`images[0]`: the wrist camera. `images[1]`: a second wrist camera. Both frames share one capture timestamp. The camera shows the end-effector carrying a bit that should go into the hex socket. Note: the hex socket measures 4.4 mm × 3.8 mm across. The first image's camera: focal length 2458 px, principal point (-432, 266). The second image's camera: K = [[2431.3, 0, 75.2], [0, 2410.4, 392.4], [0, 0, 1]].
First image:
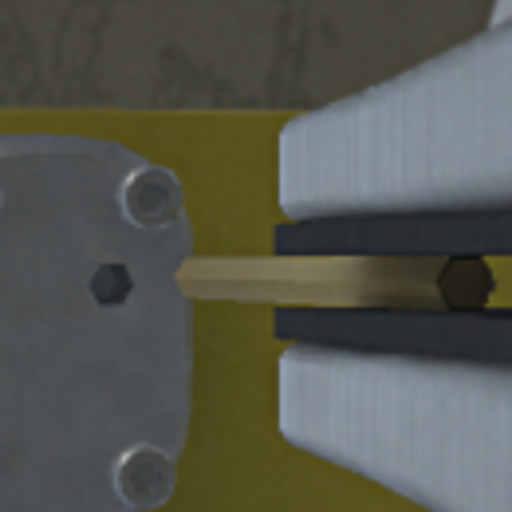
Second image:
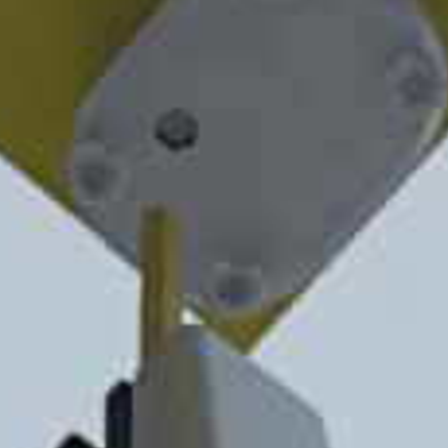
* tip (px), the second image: (159, 222)
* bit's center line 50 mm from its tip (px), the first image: (402, 282)
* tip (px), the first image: (195, 278)
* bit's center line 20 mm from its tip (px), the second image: (161, 322)
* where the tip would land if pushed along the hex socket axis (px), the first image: (92, 256)
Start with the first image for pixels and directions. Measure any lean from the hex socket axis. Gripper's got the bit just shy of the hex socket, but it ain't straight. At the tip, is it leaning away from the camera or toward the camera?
Away
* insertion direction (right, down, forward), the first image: [-0.15, -0.08, 0.99]
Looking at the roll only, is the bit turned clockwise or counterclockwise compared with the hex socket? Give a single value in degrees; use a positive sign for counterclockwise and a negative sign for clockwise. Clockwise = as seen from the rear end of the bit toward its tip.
0
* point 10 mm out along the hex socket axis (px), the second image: (170, 152)
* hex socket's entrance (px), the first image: (111, 284)
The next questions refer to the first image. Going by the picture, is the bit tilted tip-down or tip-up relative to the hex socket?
tip-down
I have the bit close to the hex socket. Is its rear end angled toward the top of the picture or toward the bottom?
Top
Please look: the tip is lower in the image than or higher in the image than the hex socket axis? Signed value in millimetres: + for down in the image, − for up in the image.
-2.1
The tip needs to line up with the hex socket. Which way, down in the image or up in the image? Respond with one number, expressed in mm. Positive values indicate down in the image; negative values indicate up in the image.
2.1
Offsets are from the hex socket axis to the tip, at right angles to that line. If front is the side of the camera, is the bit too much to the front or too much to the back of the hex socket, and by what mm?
Too much to the front, 2.4 mm.
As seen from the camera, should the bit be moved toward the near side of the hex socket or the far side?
far
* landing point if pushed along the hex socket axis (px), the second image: (174, 162)
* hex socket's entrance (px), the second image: (176, 129)
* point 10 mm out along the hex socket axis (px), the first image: (153, 294)
